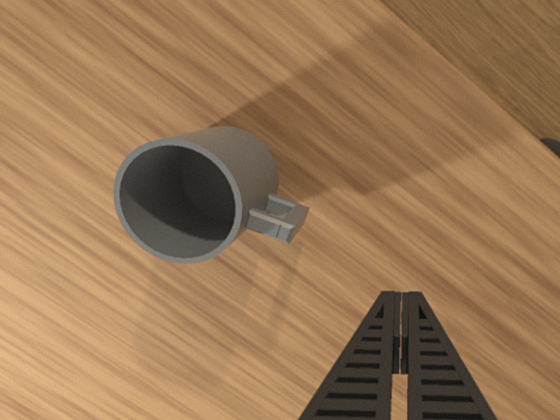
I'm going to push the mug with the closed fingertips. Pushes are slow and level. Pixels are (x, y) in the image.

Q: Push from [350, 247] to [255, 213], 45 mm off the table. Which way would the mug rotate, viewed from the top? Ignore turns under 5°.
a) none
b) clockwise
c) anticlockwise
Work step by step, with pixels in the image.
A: In the image, it goes mostly left.
The center of mass is at [219, 190]. Projected to the push's height, it's at [211, 194].
The push's line passes through the center of mass.
Pushing left, through the center of mass, slides it with almost no turn.
Answer: a
